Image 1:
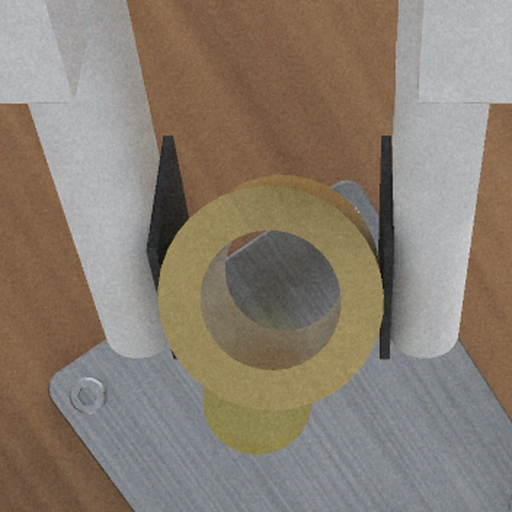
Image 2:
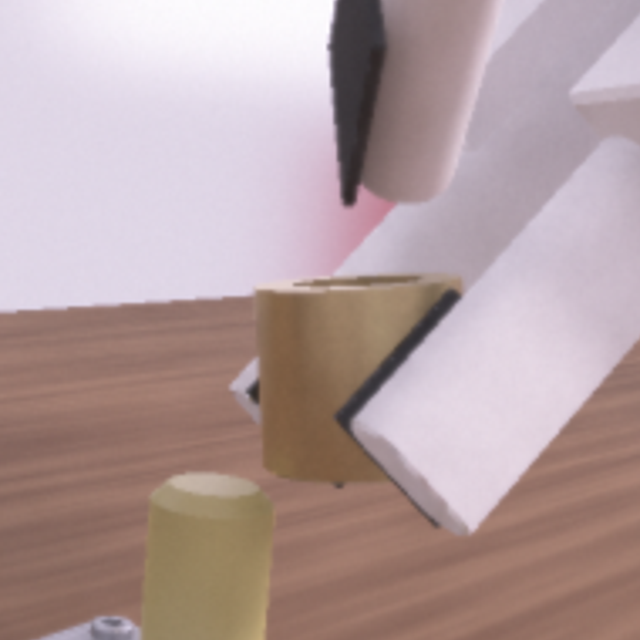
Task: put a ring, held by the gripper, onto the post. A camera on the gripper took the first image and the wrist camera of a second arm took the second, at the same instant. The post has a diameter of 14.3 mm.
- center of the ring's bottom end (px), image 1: [284, 272]
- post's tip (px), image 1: [257, 404]
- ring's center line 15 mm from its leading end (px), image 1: [275, 292]
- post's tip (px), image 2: [214, 484]
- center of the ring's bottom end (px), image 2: [365, 463]
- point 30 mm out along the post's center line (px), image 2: [234, 222]
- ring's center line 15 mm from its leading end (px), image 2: [359, 333]
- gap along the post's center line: 3.3 mm
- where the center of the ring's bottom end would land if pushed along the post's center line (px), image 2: [363, 491]
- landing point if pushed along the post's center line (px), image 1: [283, 271]
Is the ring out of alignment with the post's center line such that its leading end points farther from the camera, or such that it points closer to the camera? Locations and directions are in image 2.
closer
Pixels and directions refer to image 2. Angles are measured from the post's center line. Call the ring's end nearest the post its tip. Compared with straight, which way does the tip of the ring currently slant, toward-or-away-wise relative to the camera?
Toward the camera
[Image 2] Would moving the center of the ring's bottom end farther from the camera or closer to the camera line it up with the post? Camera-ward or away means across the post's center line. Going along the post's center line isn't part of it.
closer
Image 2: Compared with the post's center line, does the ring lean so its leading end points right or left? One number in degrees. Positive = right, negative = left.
8
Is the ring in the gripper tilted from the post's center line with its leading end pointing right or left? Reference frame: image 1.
right
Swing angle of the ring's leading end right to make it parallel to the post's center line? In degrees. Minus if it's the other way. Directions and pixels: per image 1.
-5
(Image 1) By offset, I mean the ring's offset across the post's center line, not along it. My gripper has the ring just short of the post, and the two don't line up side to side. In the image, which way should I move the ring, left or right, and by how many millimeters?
Left, 3.7 mm
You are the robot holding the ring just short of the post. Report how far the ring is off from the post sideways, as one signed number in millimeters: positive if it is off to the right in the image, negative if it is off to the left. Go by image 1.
+3.7 mm
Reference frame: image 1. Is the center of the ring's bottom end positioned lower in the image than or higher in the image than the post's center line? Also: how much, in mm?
17.0 mm higher
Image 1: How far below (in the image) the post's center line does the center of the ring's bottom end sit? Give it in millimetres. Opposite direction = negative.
-17.0
